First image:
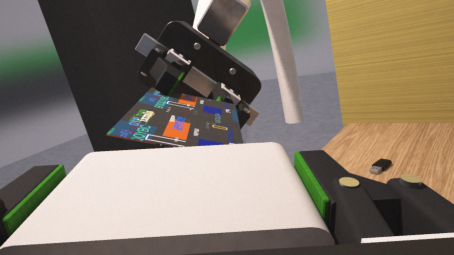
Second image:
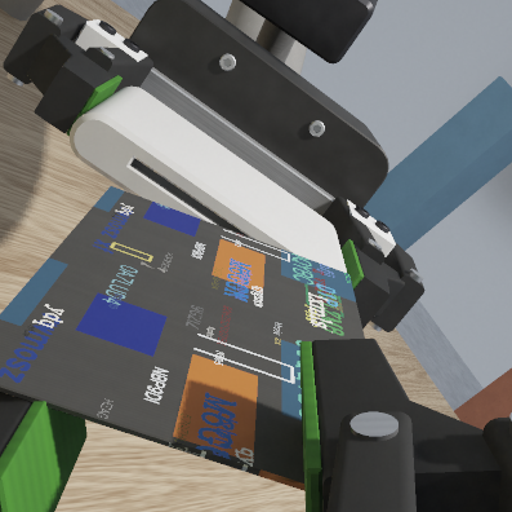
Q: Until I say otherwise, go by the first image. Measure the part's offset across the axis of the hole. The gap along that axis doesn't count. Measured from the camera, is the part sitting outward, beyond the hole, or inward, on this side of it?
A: Inward

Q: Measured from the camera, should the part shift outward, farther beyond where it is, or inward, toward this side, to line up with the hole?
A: Outward

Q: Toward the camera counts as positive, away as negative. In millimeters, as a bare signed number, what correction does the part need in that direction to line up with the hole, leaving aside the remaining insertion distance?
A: -2.1

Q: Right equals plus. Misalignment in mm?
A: 1.4 mm

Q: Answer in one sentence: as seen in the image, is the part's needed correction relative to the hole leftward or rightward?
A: Its needed correction is leftward.
